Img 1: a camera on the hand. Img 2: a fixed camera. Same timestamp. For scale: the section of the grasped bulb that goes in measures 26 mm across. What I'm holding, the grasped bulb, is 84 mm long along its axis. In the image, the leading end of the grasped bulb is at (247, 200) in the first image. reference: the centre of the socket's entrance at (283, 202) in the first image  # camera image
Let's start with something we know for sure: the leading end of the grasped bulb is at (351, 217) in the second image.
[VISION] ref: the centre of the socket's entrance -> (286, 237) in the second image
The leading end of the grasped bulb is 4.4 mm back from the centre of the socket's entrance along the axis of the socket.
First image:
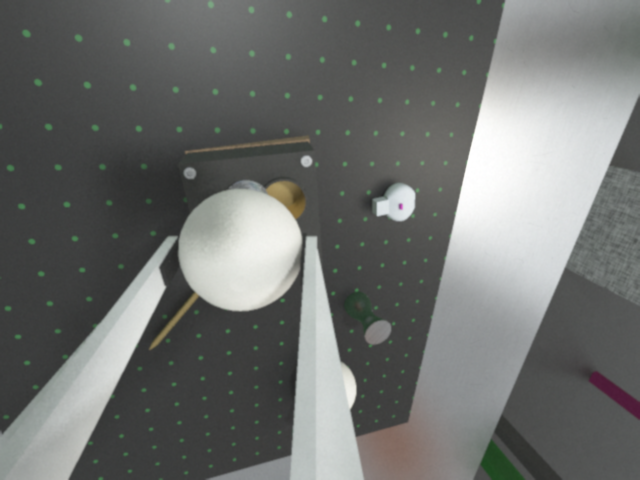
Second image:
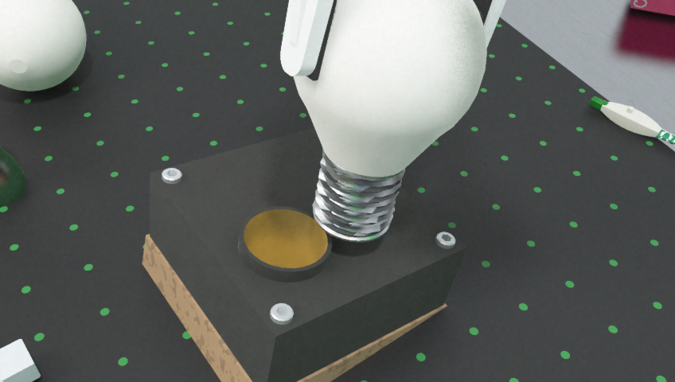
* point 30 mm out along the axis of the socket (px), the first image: (287, 221)
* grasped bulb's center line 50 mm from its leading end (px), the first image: (243, 241)
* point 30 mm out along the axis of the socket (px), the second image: (299, 161)
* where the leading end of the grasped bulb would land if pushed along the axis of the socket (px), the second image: (348, 227)
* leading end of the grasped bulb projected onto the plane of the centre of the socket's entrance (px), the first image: (247, 197)
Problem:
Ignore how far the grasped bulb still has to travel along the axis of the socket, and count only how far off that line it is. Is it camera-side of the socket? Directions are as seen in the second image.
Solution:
No.
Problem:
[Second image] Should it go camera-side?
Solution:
Yes.
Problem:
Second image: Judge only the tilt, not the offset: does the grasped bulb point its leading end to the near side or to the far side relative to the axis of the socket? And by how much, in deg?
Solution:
near side, 2.5 deg
